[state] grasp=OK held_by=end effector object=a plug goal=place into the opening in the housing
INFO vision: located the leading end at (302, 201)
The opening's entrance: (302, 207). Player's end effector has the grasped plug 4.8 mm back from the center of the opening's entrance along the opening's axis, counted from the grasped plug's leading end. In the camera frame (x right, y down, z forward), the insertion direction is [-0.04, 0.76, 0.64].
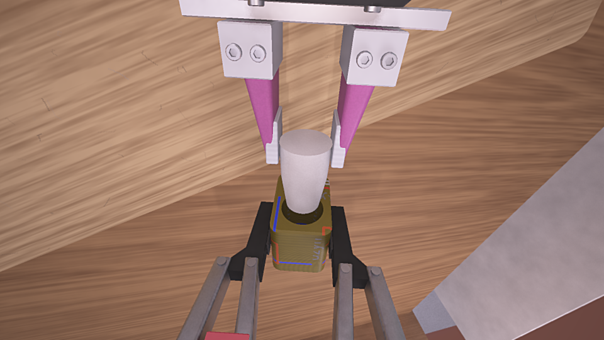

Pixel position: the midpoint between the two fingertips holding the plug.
(305, 155)

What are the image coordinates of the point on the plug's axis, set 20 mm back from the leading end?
(304, 173)

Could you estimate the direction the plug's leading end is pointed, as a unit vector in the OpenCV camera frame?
[-0.04, 0.81, 0.59]

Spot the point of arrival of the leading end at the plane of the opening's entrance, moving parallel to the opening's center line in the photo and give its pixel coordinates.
(302, 207)

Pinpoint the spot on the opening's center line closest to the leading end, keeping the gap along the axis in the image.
(302, 202)

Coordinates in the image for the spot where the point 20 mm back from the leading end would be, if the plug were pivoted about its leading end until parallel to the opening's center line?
(304, 175)

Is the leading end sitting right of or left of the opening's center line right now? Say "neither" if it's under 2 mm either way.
neither

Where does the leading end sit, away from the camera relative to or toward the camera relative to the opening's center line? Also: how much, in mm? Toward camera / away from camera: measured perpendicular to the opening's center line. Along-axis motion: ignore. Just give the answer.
0 mm

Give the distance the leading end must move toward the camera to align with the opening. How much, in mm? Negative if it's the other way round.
0

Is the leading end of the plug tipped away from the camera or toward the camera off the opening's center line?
toward

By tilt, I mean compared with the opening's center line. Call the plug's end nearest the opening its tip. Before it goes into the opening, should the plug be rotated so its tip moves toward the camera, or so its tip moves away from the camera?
It should be rotated so its tip moves away from the camera.

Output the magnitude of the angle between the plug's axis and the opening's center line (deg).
4°
